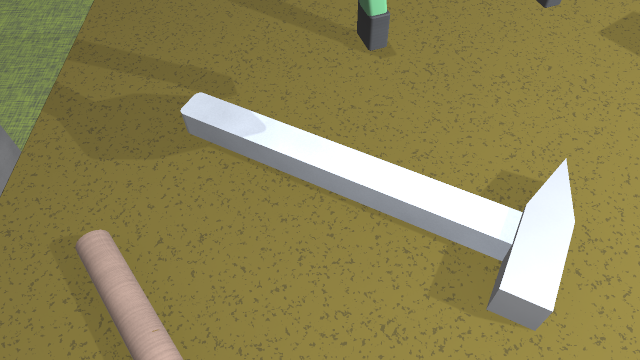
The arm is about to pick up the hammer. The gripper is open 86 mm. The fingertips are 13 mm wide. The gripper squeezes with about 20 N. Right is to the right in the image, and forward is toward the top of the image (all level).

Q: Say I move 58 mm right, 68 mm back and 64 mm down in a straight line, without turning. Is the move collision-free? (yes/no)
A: no
